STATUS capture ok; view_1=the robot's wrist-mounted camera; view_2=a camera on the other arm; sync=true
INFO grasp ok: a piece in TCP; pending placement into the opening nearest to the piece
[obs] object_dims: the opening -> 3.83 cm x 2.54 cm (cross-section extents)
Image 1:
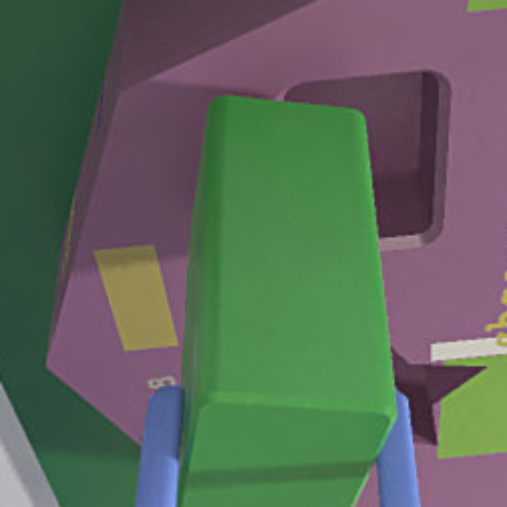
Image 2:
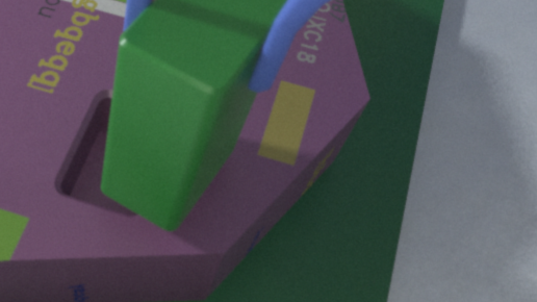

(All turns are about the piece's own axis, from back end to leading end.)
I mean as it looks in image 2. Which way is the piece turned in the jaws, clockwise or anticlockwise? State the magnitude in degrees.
Clockwise, 9°
